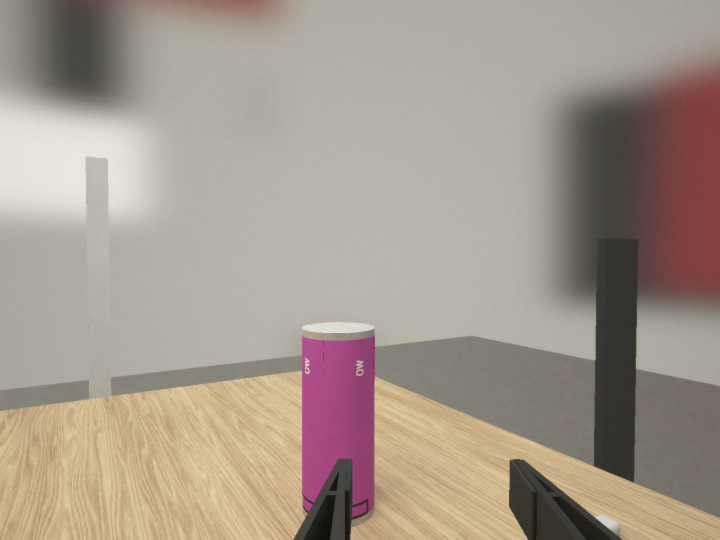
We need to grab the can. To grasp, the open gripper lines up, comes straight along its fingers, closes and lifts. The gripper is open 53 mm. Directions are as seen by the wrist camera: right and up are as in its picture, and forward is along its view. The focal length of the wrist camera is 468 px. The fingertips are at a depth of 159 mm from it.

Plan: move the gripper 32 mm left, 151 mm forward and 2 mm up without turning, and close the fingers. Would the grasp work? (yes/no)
no

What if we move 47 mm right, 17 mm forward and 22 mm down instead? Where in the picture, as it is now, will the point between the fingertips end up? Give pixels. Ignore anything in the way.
[547, 520]

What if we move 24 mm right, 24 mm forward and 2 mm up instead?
[483, 450]

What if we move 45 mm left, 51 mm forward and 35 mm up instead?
[312, 353]

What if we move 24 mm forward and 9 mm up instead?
[421, 432]

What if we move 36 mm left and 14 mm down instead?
[323, 522]

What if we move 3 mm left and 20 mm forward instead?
[415, 458]

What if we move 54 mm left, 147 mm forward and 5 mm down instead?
[313, 387]
